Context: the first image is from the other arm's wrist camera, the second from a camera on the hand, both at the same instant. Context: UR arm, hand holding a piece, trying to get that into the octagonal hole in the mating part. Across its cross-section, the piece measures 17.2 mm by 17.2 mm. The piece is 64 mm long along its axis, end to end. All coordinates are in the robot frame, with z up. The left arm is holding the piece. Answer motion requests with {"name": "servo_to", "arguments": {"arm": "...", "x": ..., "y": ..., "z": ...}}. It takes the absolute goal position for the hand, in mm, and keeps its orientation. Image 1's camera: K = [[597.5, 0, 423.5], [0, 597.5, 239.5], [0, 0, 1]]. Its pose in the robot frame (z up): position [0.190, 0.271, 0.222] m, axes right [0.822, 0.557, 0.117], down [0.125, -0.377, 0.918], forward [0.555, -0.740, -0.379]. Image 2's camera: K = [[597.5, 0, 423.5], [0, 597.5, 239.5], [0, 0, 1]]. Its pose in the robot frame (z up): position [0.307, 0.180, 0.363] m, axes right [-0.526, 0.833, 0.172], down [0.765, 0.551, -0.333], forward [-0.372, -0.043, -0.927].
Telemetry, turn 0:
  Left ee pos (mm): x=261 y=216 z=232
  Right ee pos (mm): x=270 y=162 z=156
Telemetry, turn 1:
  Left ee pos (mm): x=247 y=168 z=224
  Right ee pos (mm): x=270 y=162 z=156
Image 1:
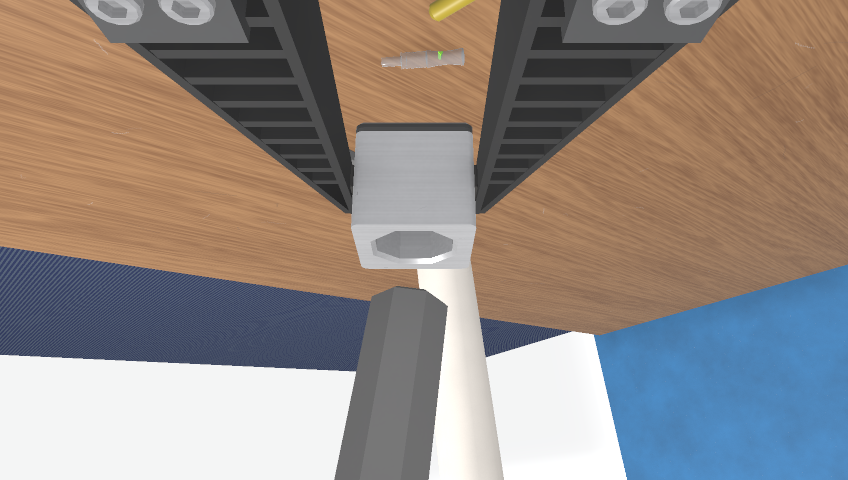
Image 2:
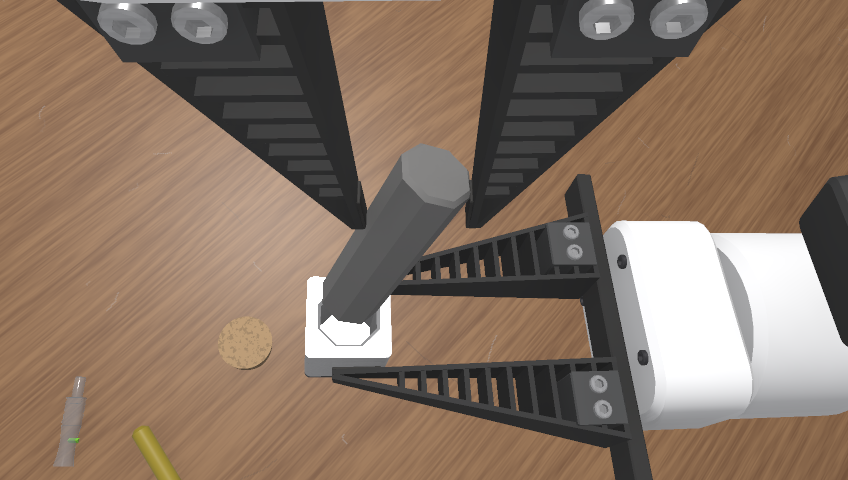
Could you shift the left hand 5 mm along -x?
{"name": "servo_to", "arguments": {"arm": "left", "x": 242, "y": 168, "z": 224}}

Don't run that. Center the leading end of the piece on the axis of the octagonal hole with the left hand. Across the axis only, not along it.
{"name": "servo_to", "arguments": {"arm": "left", "x": 247, "y": 169, "z": 224}}
